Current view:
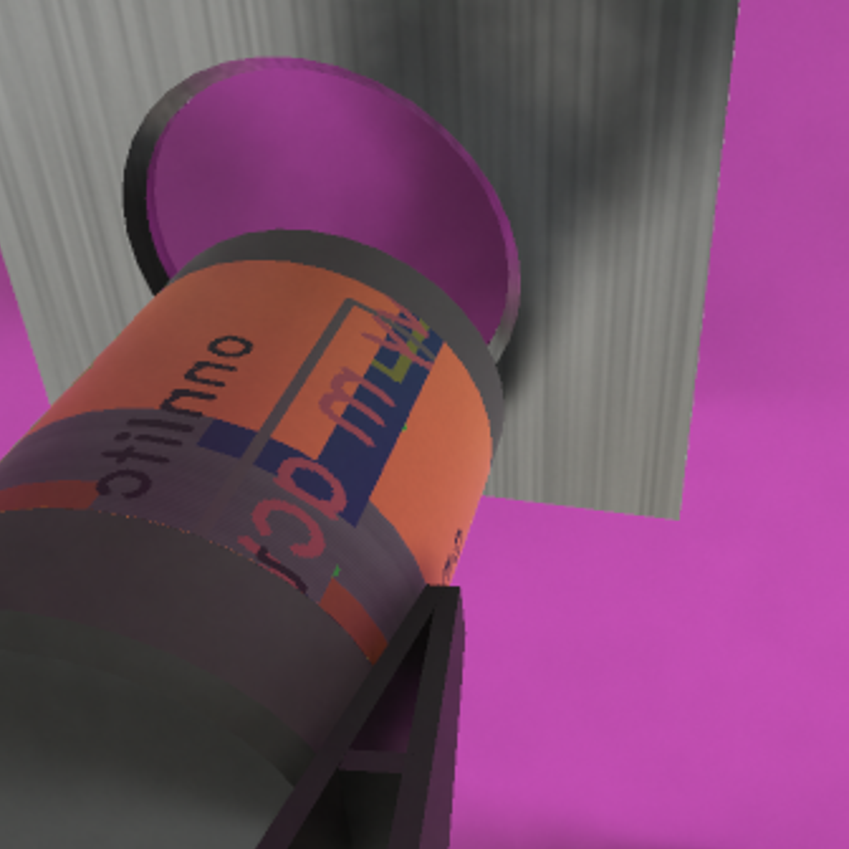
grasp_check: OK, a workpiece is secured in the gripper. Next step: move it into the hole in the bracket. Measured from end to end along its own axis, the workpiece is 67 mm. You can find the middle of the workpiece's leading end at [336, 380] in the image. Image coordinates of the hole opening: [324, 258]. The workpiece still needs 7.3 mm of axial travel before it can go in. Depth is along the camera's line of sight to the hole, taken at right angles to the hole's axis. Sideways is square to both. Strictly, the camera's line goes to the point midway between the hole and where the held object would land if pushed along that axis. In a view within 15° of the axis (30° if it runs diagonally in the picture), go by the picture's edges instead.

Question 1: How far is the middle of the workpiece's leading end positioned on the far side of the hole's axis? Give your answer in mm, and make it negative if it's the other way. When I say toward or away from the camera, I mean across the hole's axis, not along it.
10.1

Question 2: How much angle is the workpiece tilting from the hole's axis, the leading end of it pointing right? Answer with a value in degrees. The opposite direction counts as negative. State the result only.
-1

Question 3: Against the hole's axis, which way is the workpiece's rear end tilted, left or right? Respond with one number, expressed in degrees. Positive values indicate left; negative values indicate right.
-1

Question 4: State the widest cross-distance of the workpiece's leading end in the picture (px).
330 px

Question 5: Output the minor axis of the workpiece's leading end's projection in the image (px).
243 px

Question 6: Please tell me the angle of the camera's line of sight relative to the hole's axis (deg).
35 deg

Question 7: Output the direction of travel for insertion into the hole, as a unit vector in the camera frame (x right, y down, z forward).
[0.07, -0.60, 0.80]

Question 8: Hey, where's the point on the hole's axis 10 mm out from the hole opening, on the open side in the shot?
[295, 295]

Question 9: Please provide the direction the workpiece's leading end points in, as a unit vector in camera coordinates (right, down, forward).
[0.05, -0.61, 0.79]

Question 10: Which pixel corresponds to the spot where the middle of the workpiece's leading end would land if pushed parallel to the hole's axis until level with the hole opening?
[354, 352]
